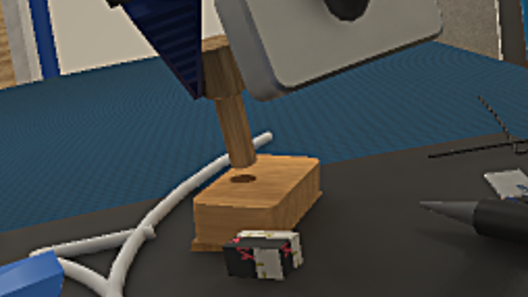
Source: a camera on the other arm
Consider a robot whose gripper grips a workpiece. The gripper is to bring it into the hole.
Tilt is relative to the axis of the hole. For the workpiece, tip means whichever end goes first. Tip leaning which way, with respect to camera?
Away from the camera.
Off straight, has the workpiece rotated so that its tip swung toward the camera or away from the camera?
Away from the camera
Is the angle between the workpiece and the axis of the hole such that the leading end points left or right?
Right
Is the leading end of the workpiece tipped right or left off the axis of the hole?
Right
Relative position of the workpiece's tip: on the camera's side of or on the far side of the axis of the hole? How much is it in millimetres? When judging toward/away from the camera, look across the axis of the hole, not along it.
Hard to tell from this view: probably between 1.0 mm to the camera's side and 13.0 mm to the far side. I'd look again from closer, or from another side.
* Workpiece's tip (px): [244, 162]
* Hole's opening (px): [242, 178]
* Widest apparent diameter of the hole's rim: 28 px
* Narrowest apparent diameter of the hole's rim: 9 px
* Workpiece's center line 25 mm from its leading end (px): [231, 114]
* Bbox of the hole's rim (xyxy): [229, 174, 256, 183]
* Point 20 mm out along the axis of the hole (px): [240, 138]
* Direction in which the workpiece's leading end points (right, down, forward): [0.14, 0.81, 0.58]
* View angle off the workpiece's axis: 64°
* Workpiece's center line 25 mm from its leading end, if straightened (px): [241, 110]
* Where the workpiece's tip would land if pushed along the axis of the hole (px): [245, 177]
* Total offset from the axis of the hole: 2.2 mm
